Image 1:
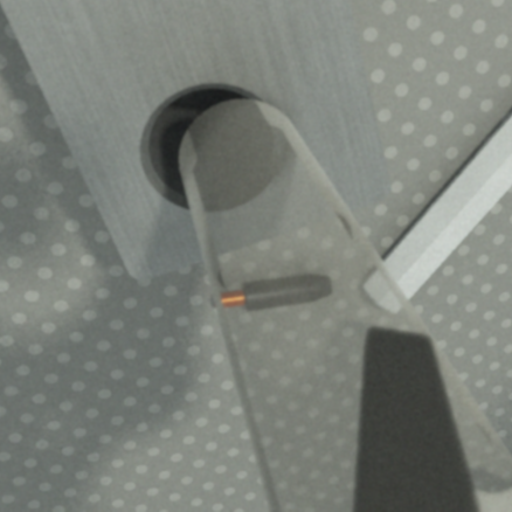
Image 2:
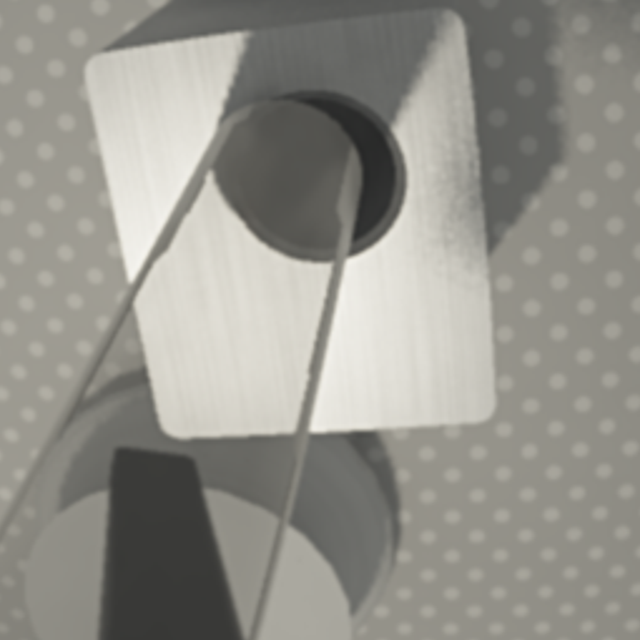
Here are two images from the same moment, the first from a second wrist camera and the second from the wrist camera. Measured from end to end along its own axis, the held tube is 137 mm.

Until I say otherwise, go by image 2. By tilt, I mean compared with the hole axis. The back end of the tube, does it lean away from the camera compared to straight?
Yes
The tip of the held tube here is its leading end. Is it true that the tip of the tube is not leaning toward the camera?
No
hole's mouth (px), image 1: (213, 150)
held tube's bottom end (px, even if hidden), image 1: (240, 156)
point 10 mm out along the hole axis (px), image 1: (218, 170)
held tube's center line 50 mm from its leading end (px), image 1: (285, 257)
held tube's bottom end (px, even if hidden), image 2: (282, 172)
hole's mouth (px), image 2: (316, 178)
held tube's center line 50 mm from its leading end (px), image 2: (229, 318)
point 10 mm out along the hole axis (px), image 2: (311, 197)
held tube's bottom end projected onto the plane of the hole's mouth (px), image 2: (284, 168)
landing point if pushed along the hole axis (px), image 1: (239, 152)
